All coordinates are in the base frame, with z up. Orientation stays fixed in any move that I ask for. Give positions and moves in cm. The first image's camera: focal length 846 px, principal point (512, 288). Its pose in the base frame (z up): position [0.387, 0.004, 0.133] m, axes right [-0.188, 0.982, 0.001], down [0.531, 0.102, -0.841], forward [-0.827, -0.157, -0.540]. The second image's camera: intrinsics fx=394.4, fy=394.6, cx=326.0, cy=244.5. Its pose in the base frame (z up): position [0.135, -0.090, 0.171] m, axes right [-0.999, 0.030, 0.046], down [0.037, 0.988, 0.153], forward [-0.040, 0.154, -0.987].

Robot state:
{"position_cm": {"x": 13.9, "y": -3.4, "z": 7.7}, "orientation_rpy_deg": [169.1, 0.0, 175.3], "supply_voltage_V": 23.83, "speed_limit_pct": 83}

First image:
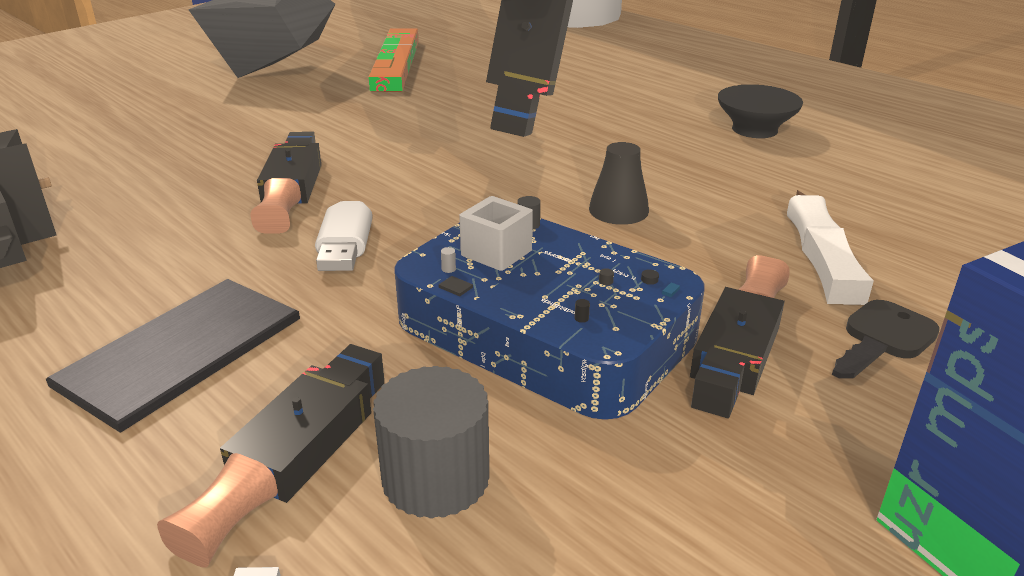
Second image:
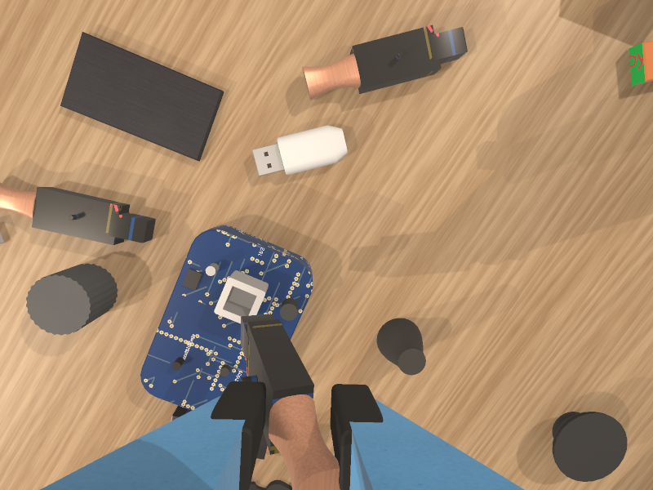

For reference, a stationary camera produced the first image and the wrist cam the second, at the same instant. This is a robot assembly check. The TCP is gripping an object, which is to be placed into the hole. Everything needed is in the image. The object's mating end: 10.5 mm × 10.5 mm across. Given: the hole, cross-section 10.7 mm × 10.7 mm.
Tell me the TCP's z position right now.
7.7 cm
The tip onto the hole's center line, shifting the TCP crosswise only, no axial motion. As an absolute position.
{"x": 14.8, "y": -3.7, "z": 7.7}
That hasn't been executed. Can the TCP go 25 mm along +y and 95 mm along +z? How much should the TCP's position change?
{"x": 0.0, "y": 2.5, "z": 9.5}
